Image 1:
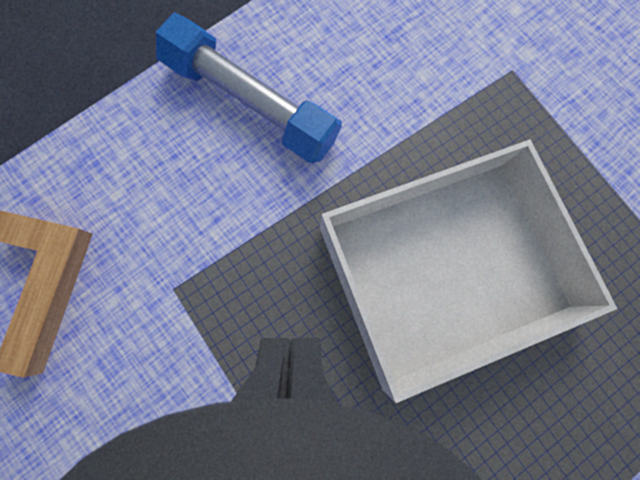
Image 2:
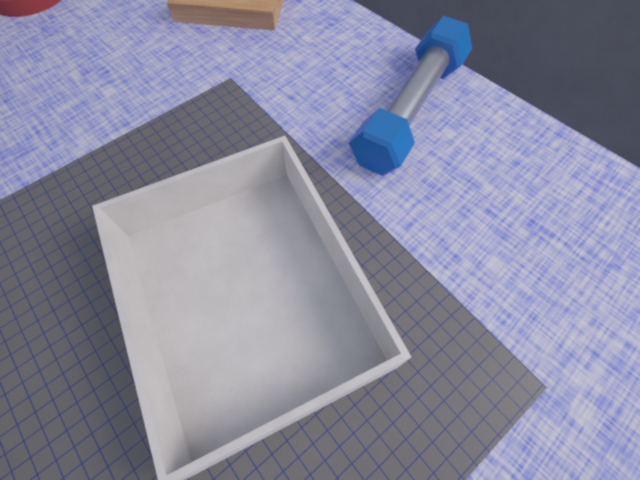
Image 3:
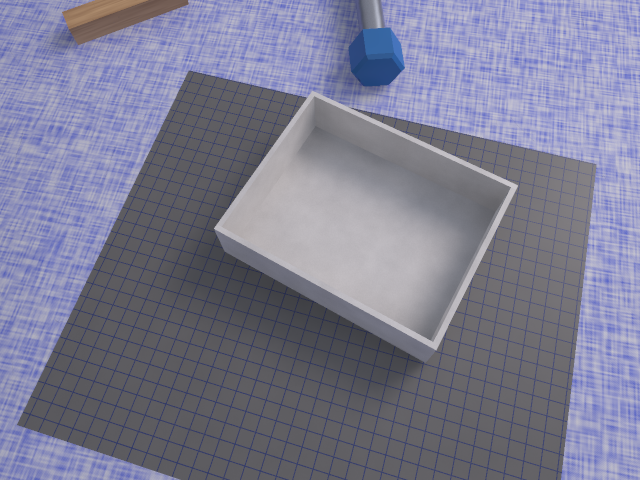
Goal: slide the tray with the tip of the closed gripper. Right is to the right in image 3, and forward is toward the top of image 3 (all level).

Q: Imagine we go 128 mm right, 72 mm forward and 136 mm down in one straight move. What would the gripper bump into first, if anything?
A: Nothing
